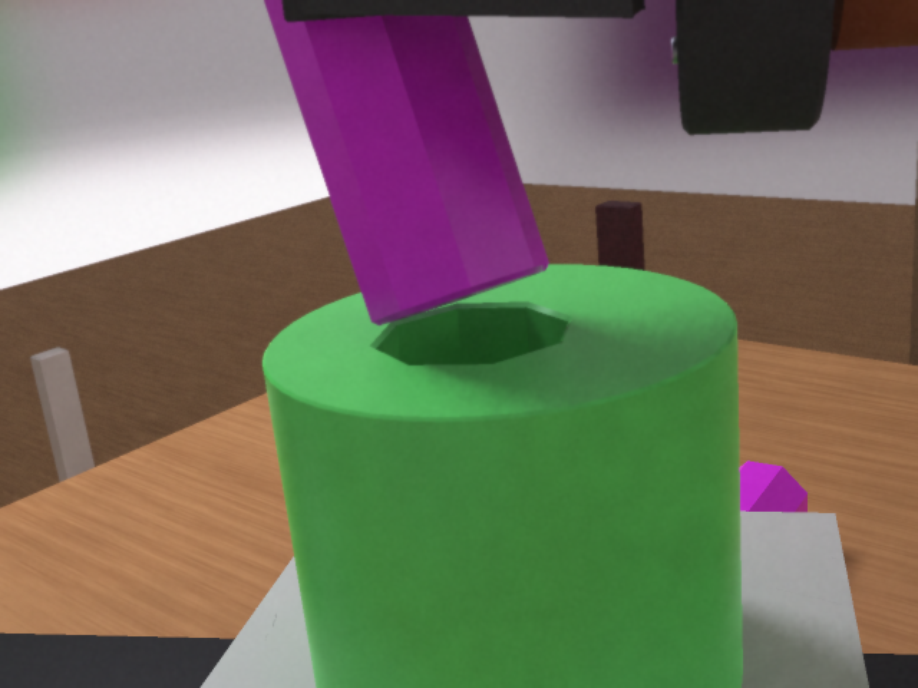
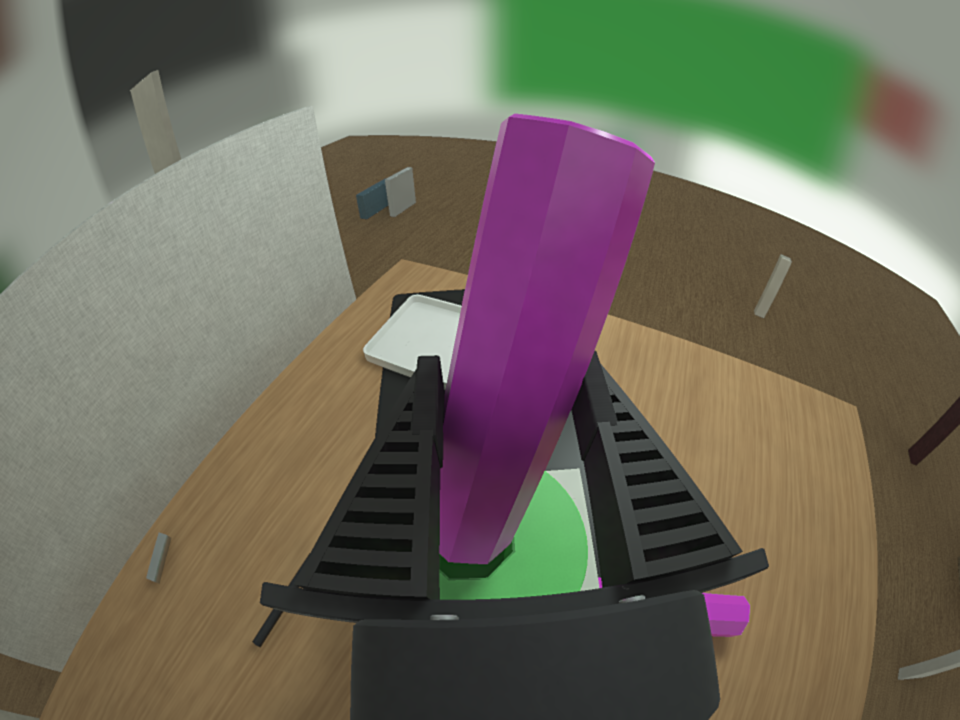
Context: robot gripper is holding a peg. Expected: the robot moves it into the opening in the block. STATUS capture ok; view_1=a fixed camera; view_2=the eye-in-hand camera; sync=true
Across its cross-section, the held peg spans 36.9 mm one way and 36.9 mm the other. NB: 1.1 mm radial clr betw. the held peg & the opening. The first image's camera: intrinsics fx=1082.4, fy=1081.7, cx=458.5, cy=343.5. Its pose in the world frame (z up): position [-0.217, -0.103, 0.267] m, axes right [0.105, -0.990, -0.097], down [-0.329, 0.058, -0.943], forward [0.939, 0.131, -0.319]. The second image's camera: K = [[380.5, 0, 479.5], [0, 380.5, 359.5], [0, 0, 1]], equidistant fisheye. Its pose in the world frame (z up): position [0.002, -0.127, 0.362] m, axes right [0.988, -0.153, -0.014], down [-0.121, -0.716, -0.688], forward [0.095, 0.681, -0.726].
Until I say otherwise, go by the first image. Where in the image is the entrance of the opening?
(472, 331)
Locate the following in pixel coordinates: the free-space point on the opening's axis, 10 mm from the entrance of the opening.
(467, 286)
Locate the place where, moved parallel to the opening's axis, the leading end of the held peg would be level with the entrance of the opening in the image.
(466, 331)
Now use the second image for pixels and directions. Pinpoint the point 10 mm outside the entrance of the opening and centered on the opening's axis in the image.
(466, 528)
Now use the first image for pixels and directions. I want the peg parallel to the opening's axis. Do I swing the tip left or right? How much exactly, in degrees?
left, 13°
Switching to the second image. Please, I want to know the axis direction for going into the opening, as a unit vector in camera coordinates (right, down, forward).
[0.01, 0.69, 0.73]
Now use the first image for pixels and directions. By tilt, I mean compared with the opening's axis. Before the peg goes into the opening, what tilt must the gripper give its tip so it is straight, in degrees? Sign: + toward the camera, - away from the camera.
-17°
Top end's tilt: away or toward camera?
away
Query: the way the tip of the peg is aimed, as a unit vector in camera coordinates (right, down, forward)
[0.31, 0.95, 0.02]
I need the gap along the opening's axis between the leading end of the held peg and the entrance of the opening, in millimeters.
7.5 mm
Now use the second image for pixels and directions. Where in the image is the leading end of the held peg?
(466, 527)
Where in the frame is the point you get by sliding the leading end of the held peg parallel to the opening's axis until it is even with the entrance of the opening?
(466, 533)
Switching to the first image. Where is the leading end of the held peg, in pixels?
(462, 298)
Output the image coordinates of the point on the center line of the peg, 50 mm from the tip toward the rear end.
(388, 72)
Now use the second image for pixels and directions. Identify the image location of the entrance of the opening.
(467, 535)
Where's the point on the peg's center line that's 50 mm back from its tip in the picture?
(492, 444)
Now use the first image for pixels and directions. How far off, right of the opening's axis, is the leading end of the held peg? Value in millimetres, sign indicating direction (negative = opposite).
-1.3
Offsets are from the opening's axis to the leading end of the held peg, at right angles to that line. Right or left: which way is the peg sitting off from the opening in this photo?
left
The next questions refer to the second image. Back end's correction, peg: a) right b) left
b
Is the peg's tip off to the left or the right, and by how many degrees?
The left, 15°
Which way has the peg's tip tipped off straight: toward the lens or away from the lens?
Toward the lens, by 15°.
